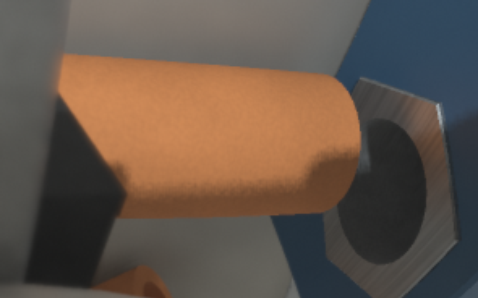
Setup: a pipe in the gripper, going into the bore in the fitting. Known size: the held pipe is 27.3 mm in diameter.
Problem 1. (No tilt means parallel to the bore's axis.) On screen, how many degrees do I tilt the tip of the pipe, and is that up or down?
3°, up
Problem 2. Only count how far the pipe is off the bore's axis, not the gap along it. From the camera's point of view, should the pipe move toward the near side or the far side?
Toward the near side.
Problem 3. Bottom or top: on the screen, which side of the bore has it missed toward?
top
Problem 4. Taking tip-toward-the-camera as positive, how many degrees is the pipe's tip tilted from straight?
-3 degrees
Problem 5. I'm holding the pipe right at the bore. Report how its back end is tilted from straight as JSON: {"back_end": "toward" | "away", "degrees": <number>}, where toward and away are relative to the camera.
{"back_end": "toward", "degrees": 3}
